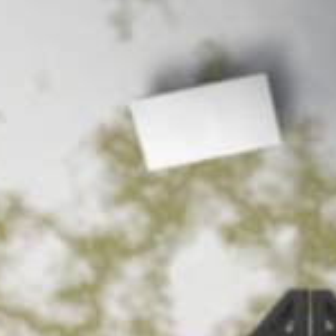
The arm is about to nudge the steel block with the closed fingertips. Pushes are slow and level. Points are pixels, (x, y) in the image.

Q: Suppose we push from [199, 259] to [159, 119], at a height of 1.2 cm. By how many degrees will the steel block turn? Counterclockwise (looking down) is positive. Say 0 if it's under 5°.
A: -34
